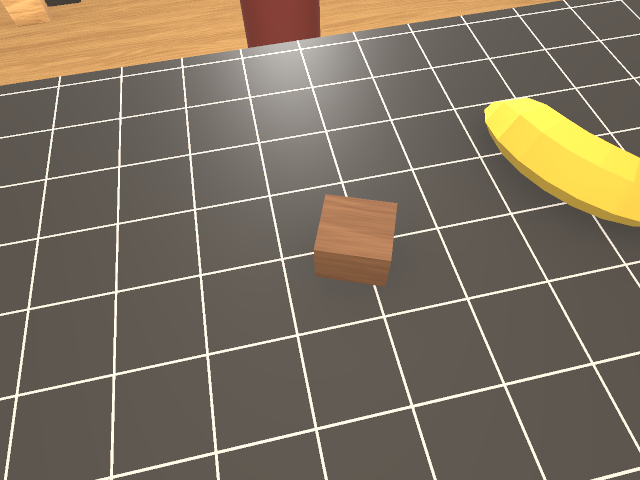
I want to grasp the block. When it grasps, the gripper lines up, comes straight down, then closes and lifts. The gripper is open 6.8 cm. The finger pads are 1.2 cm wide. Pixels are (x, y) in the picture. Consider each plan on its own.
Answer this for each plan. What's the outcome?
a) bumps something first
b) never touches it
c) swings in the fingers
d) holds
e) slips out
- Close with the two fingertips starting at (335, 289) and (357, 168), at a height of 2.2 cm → d
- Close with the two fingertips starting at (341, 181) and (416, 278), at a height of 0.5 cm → e
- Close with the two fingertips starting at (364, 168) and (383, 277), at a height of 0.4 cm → a
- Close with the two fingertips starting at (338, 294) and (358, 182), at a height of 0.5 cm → d
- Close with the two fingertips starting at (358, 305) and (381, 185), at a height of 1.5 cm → d
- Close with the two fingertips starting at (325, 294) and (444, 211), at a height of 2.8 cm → b
